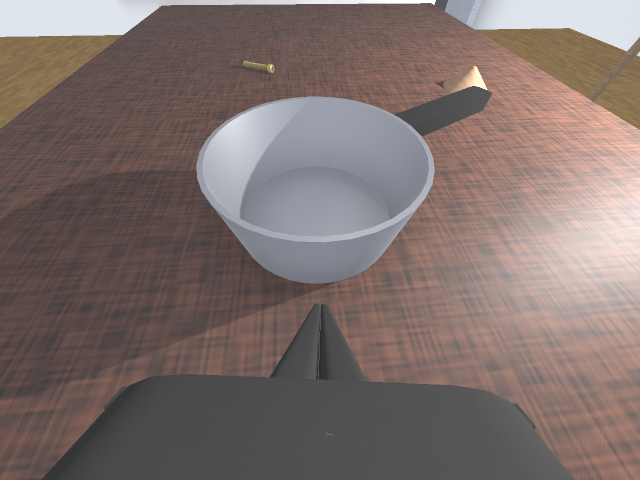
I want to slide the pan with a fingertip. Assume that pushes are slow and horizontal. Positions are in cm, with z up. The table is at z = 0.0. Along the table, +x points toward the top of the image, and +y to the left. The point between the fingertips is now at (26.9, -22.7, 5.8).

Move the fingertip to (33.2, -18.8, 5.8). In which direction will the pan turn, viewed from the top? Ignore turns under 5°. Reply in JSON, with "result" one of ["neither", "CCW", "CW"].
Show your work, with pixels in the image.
The push goes from (320, 319) to (254, 211).
In the image, it goes mostly up.
The center of mass is at (322, 191). Projected to the push's height, it's at (323, 157).
The push's line passes left of the center of mass.
Pushing up, left of the center of mass, turns it clockwise.
Answer: {"result": "CW"}
